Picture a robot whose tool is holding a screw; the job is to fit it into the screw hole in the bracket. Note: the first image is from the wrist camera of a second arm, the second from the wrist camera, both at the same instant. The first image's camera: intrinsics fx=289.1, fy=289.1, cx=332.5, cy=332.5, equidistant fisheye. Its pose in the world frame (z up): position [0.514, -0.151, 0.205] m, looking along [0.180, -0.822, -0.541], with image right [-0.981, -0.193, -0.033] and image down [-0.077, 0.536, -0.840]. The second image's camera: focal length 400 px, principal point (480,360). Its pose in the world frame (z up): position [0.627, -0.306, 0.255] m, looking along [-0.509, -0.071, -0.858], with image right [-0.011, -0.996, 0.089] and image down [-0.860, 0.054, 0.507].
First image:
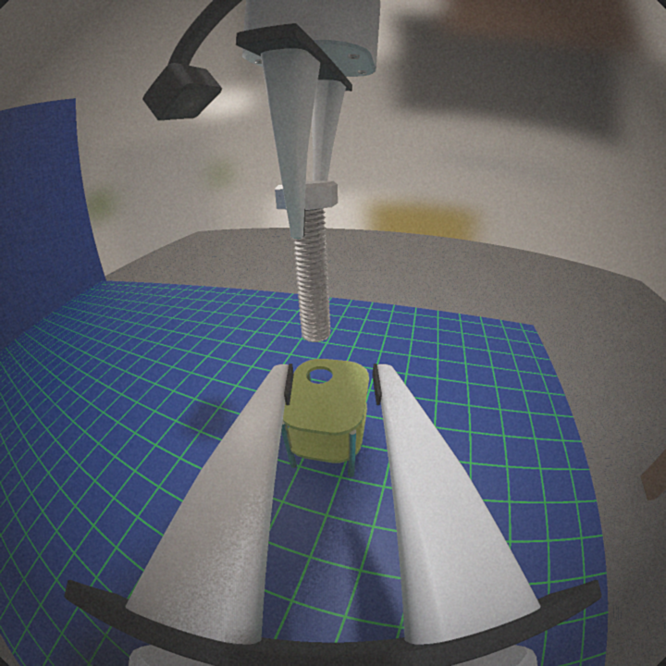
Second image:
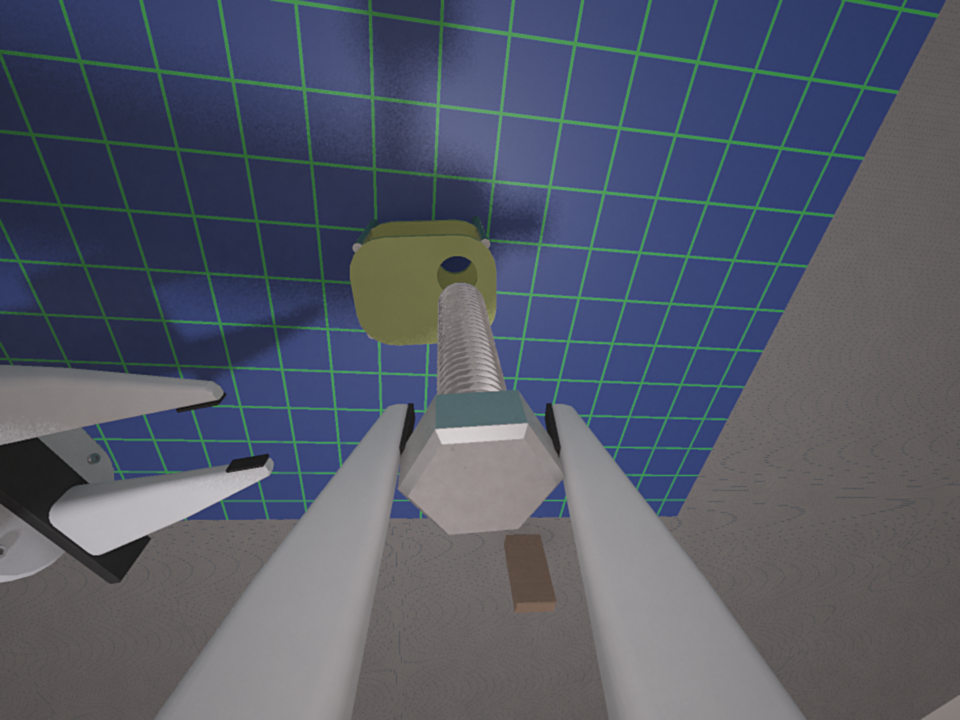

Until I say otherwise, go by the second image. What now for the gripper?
It's lined up and straight, so guide it straight in.
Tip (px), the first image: (316,334)
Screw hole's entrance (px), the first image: (319,374)
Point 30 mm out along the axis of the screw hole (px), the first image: (316,342)
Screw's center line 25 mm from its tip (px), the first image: (314,302)
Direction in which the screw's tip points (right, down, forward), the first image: [0.03, 0.84, 0.54]
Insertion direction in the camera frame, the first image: [0.03, 0.84, 0.54]
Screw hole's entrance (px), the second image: (457,276)
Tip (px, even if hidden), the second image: (460,303)
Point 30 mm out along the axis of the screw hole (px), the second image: (460,298)
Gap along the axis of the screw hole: 36.2 mm
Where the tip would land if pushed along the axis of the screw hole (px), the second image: (457,276)
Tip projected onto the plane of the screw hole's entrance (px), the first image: (319,374)
